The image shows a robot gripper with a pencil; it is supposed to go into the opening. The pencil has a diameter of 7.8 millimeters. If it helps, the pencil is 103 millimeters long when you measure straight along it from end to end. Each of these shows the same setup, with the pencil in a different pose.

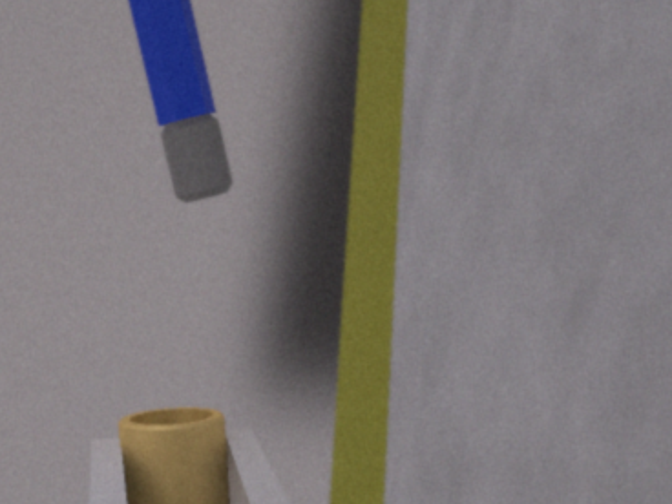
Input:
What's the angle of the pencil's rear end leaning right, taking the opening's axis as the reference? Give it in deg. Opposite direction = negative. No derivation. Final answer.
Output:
-10
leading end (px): (205, 197)
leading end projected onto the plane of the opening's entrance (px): (218, 410)

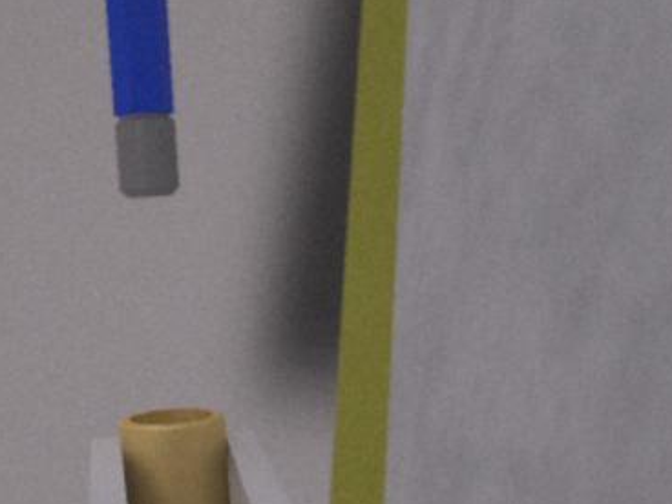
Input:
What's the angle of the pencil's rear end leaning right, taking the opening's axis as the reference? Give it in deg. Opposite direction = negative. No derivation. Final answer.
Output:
0
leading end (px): (149, 196)
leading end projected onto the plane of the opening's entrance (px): (164, 417)

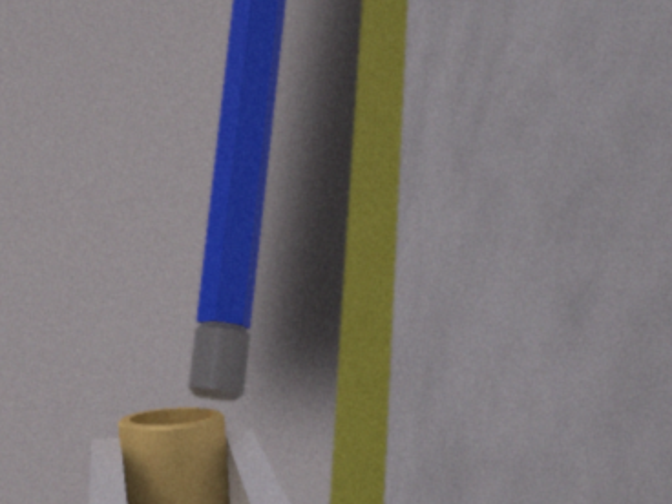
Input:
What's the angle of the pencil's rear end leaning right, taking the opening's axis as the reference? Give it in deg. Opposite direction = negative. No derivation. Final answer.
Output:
10
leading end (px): (215, 398)
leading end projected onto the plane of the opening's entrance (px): (215, 405)

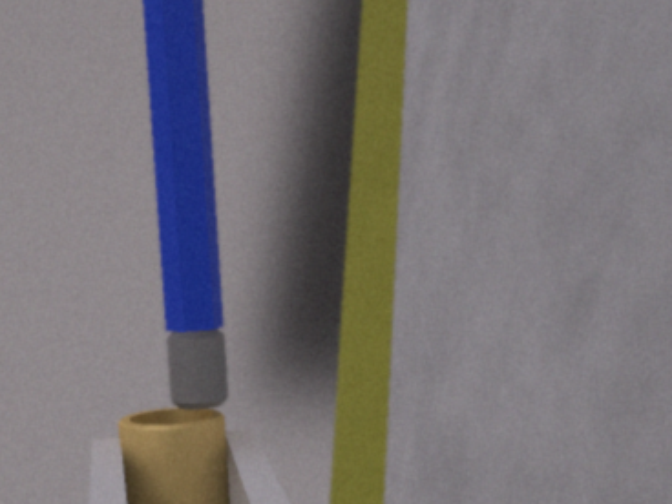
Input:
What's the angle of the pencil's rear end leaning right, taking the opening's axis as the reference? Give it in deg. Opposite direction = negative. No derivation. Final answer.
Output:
0
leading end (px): (199, 406)
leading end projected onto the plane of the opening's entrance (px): (200, 413)

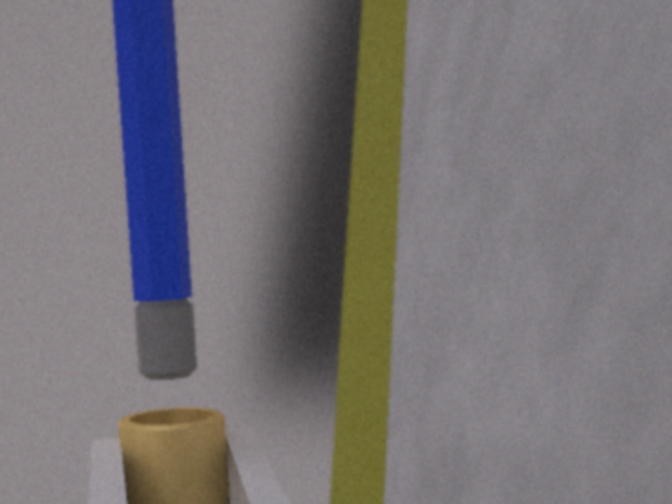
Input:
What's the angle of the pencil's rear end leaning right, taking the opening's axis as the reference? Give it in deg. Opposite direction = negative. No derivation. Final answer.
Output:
0
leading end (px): (168, 376)
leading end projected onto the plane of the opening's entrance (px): (171, 416)

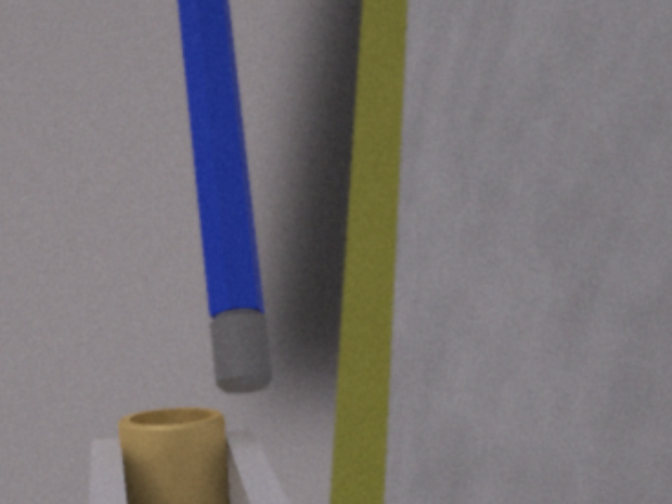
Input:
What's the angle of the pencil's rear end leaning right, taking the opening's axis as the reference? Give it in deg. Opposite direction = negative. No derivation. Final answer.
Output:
-2
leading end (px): (245, 389)
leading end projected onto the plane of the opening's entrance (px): (246, 410)

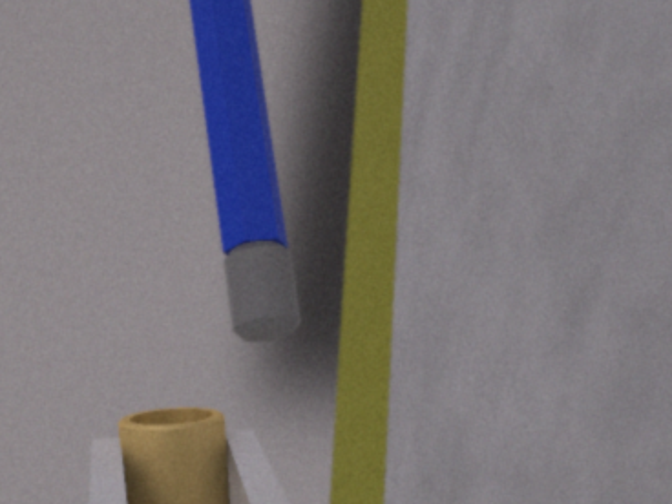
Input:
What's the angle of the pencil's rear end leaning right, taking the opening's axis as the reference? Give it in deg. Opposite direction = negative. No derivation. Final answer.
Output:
-4
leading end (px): (267, 334)
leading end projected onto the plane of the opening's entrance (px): (273, 437)
